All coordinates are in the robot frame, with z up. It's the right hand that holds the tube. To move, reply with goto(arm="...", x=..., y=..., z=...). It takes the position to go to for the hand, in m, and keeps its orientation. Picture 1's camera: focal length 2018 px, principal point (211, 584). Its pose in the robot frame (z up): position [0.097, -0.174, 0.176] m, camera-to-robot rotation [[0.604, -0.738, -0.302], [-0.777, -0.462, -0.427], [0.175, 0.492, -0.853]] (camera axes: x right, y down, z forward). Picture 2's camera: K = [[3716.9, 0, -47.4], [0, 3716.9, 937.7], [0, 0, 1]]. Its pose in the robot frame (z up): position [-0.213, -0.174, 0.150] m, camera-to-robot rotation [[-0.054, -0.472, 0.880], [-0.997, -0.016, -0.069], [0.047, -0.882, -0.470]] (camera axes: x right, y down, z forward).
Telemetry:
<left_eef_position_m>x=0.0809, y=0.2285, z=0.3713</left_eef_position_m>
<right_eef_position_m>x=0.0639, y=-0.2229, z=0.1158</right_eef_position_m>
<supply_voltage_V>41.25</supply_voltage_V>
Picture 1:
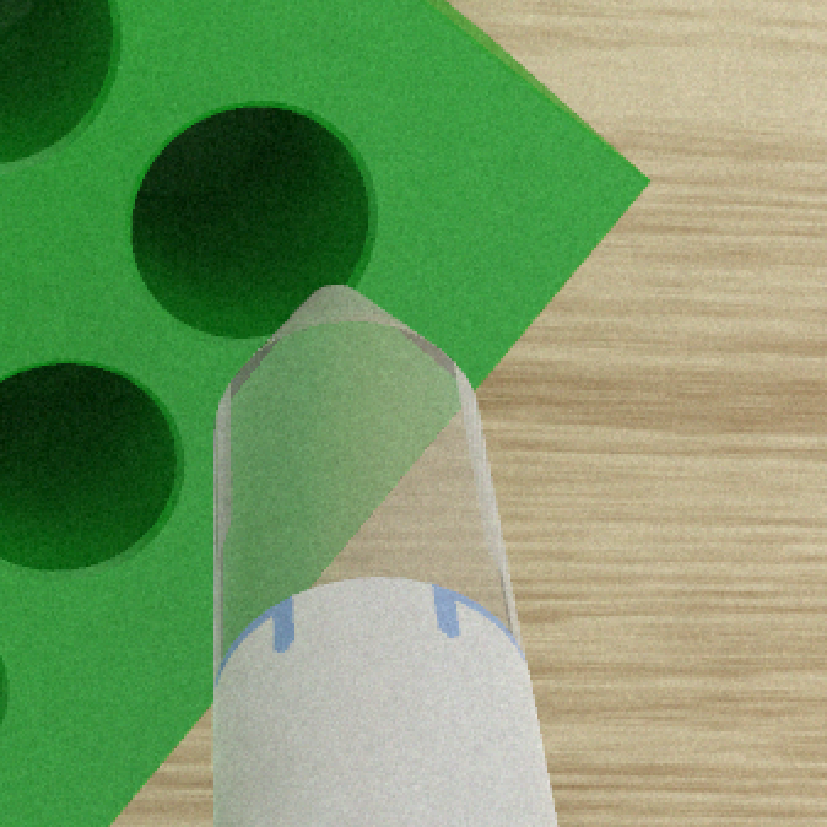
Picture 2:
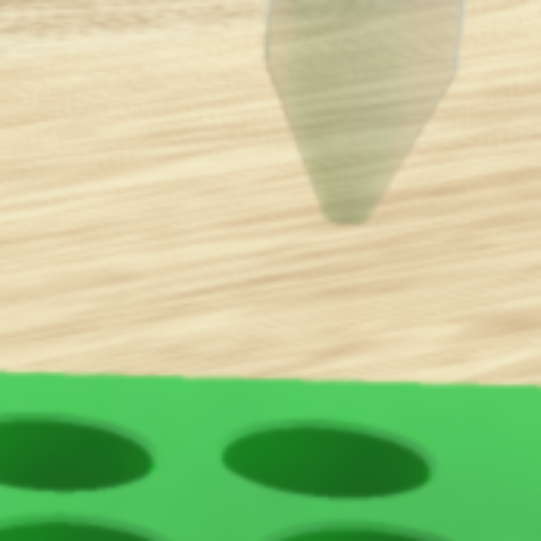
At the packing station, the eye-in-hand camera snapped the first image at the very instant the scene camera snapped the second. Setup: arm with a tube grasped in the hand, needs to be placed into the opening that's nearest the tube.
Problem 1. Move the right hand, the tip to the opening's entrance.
goto(arm="right", x=0.0617, y=-0.2229, z=0.0957)
